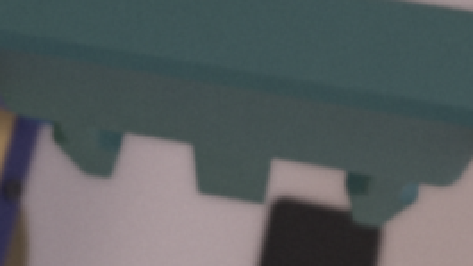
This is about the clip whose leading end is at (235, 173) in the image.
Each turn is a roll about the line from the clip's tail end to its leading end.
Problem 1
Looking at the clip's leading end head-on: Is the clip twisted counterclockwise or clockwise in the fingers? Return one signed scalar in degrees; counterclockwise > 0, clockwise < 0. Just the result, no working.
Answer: 10

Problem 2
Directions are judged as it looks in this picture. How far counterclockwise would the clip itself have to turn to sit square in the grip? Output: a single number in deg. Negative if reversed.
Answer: 10

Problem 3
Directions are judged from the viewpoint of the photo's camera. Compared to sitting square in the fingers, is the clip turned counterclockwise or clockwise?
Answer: clockwise
